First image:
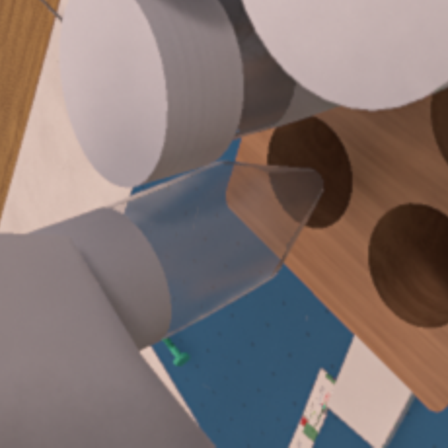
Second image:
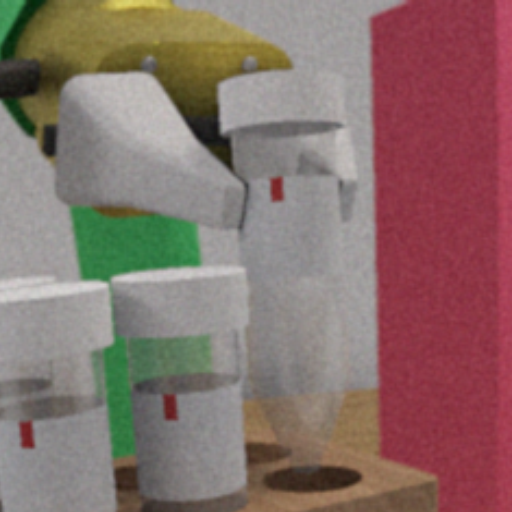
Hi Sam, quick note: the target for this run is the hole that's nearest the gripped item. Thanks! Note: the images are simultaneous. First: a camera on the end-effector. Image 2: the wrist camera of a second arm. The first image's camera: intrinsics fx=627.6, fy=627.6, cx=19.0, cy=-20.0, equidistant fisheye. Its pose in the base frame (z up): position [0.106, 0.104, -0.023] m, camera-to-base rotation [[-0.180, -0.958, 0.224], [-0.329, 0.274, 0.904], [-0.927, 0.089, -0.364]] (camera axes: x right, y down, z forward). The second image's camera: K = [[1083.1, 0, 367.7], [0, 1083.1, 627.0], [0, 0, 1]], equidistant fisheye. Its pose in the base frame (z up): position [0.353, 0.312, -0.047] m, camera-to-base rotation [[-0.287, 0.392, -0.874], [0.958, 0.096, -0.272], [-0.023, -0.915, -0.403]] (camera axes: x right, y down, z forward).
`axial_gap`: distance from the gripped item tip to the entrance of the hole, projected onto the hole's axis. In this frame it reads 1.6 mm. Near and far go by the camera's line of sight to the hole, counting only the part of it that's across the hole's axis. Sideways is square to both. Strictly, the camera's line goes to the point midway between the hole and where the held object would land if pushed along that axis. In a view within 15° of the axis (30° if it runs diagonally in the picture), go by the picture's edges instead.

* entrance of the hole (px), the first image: (307, 172)
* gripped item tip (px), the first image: (312, 183)
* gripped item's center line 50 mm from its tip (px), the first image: (139, 270)
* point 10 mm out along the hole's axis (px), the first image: (277, 183)
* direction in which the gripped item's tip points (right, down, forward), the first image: [0.89, -0.14, 0.43]
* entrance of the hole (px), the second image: (311, 478)
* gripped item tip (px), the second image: (305, 470)
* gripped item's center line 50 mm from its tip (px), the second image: (293, 291)
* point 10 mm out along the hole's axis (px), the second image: (310, 443)
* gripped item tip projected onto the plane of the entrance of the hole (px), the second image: (305, 475)
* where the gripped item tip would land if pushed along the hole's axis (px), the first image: (316, 181)
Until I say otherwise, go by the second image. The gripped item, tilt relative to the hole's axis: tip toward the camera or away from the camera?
toward
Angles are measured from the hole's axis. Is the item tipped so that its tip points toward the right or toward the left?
Its tip points toward the right.
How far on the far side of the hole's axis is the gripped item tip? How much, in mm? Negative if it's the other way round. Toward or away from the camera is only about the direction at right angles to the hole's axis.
+3
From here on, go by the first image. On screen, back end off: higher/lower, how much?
Lower, 5°
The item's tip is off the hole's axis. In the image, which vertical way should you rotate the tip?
Down
